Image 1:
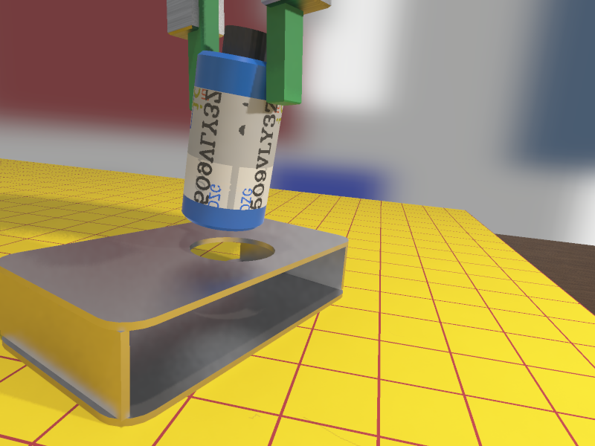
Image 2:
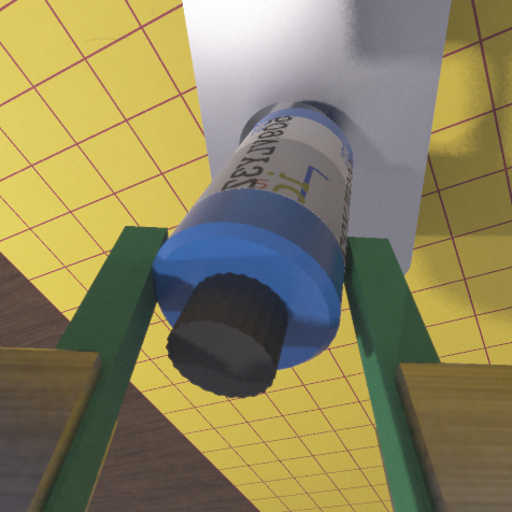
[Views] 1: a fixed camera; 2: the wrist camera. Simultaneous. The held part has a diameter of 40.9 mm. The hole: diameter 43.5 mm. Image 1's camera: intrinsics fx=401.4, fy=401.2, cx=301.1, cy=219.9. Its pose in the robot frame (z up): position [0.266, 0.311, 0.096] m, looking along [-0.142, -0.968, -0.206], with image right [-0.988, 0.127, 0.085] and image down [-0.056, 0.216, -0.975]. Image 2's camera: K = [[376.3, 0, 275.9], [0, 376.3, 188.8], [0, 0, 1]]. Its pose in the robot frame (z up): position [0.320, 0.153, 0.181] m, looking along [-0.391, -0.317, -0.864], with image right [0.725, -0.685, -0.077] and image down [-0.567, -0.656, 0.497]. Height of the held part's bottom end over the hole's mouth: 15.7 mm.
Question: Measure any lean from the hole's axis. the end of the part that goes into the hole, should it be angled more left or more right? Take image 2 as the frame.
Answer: left

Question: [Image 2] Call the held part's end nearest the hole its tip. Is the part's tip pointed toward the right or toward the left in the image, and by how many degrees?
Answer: Toward the right, 8°

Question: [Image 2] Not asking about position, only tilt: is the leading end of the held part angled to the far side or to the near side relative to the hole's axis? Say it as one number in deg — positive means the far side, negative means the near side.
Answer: 0

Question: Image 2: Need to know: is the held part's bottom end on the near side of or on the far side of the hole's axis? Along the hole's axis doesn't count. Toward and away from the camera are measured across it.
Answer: near side

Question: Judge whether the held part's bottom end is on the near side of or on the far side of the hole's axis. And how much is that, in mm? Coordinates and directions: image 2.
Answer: 4.5 mm to the near side

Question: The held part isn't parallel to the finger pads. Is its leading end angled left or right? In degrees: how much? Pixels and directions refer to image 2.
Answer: 13° right

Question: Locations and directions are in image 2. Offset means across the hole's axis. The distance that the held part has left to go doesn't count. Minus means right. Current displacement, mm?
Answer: -3.5 mm

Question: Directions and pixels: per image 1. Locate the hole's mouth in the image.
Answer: (233, 248)

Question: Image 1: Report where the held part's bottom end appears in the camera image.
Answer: (223, 218)

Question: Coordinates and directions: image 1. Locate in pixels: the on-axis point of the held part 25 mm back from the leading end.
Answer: (229, 169)

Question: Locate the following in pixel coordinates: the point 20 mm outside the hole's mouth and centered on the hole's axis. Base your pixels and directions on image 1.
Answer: (235, 210)

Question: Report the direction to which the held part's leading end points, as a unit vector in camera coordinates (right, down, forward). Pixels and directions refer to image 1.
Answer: [-0.18, 0.94, 0.29]

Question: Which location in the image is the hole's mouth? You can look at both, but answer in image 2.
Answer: (289, 152)

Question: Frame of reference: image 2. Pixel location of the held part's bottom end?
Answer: (298, 159)

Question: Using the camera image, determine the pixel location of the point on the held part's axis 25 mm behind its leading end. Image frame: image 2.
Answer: (285, 191)

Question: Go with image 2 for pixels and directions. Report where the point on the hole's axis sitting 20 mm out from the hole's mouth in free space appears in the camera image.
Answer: (287, 174)

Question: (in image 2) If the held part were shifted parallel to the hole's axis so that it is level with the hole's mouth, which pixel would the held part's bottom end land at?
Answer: (299, 143)

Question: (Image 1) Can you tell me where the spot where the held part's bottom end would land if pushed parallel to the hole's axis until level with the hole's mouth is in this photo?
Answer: (221, 248)

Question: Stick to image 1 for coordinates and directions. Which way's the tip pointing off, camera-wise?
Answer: Away from the camera.

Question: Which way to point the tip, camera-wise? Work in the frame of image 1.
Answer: Toward the camera.
